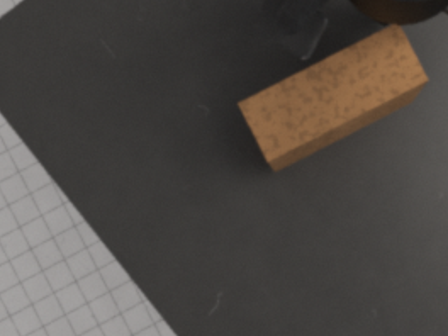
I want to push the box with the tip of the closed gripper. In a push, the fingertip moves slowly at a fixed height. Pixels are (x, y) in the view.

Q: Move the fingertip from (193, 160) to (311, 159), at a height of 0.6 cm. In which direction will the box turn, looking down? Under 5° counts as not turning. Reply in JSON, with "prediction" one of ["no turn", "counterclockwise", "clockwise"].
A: {"prediction": "counterclockwise"}
